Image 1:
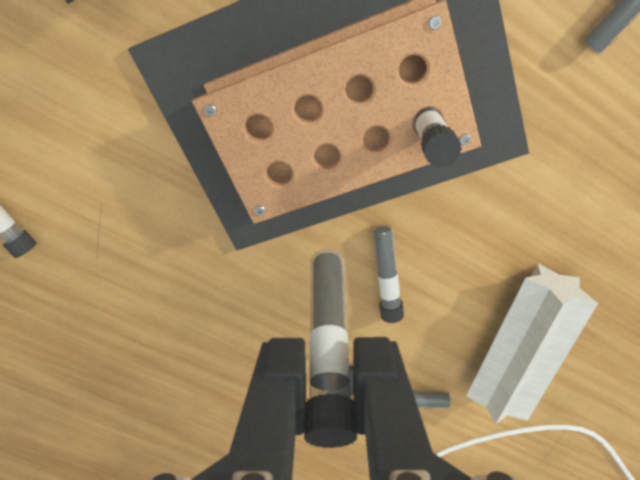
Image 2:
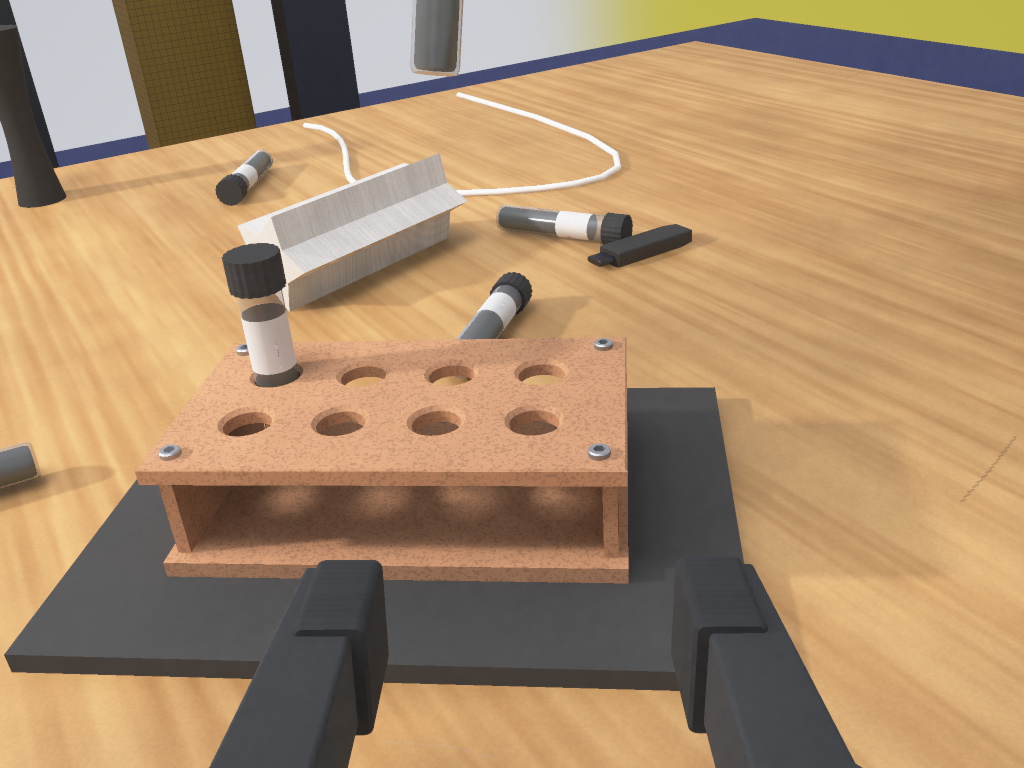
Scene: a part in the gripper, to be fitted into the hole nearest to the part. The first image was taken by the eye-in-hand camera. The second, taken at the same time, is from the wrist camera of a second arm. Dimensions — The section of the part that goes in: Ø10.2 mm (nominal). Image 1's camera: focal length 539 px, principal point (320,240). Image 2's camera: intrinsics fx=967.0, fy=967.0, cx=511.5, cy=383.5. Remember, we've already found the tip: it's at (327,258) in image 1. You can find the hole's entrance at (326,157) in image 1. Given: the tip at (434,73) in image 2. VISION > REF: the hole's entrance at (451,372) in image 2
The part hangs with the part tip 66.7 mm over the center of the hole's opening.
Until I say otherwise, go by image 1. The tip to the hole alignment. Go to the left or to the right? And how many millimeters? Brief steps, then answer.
Tip at (327,258), hole at (326,157)
Gap along the axis ≈ 66.7 mm
Pushed straight in, it lands at (326,171)
Its miss has a component of 0.5 px to the left
Scale that way ≈ 2.44 px/mm
Offset = 0.5 / 2.44 = 0.2 mm
So: Right, 0.2 mm

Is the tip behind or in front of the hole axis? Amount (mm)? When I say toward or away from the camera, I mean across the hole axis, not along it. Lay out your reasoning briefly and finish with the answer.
Image 1: tip at (327,258), hole at (326,157)
Image 2: tip at (434,73), hole at (451,372)
Let g be the gap along the axis, d the offset away from image 1's camera, and s the offset to the right in image 1
s ≈ -0.2 mm
In image 1 it looks 30.5 mm out along the axis: 0.37 g + 0.93 d = 30.5
In image 2 it looks 61.2 mm out along the axis: 0.88 g + 0.4 d + 0.25 s = 61.2
Solving: g = 66.8 mm, d = 6.2 mm
So: Behind, 6.2 mm

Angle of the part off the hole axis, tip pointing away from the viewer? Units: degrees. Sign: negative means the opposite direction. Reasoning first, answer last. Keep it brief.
If it were straight, the part would be seen about 32° from end-on
It's seen about 51° from end-on
Its rear end leans 51 - 32 = 19° away from the viewer, so its tip points toward the viewer
So: -19

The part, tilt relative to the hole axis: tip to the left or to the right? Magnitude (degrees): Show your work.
Tip at (327,258)
50 mm back along its center line: (330,416)
If it were straight, that would be at (328,377)
The difference has a component of 1.7 px to the right
At about 4.25 px/mm, that's 1.7 / 4.25 = 0.4 mm
Its rear end leans asin(0.4 / 50) = 0° that way
So: 0°
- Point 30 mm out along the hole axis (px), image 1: (327,189)
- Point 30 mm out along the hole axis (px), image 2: (437,252)
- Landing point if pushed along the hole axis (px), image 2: (464,360)
